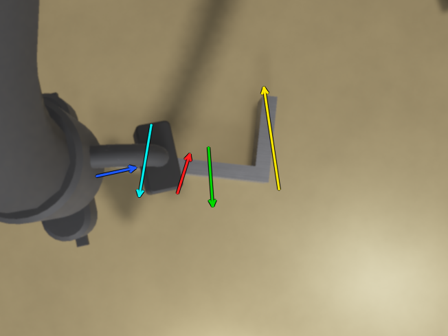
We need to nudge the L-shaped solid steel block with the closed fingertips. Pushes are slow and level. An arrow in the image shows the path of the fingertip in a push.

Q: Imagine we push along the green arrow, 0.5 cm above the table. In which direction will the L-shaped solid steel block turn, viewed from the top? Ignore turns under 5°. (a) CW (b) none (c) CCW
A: b
